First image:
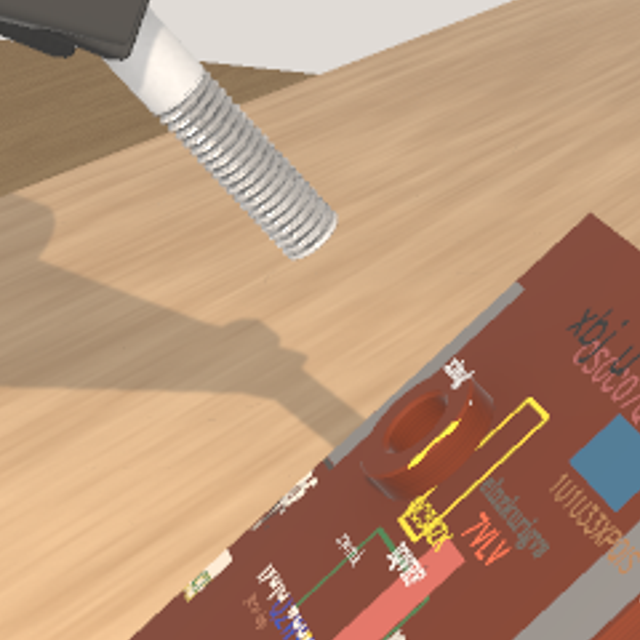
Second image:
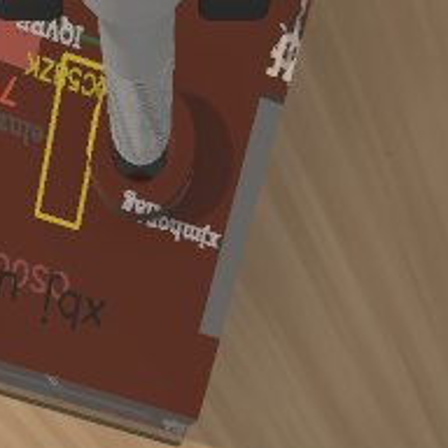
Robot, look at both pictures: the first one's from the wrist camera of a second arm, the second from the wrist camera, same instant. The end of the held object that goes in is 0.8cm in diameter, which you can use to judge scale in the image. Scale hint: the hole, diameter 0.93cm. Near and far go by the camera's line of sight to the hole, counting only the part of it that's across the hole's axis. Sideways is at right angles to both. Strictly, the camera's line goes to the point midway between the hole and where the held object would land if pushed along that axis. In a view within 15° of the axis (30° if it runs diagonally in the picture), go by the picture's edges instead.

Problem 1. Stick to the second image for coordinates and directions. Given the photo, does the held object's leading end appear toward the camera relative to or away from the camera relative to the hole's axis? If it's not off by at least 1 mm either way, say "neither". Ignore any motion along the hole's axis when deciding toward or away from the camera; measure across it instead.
Toward
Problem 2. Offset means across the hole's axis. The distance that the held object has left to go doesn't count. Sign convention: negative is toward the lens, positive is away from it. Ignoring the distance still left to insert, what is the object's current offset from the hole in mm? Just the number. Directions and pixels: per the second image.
-7
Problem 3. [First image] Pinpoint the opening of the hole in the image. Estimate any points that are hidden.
(414, 421)
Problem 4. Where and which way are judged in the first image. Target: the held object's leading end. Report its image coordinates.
(313, 237)
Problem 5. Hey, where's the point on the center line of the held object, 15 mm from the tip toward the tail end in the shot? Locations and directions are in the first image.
(231, 147)
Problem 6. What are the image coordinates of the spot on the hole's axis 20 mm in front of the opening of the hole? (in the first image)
(308, 311)
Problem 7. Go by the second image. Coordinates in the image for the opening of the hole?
(142, 144)
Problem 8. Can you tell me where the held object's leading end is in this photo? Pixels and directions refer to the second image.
(141, 129)
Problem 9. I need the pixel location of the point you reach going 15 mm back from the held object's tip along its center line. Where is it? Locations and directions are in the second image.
(138, 75)
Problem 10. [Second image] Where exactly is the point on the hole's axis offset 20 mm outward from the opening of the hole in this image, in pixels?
(146, 87)
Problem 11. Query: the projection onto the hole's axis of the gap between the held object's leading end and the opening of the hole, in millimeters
26 mm
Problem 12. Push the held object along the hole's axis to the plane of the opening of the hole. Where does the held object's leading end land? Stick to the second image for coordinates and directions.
(137, 195)
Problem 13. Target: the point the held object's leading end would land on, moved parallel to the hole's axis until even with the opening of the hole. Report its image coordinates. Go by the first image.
(451, 383)
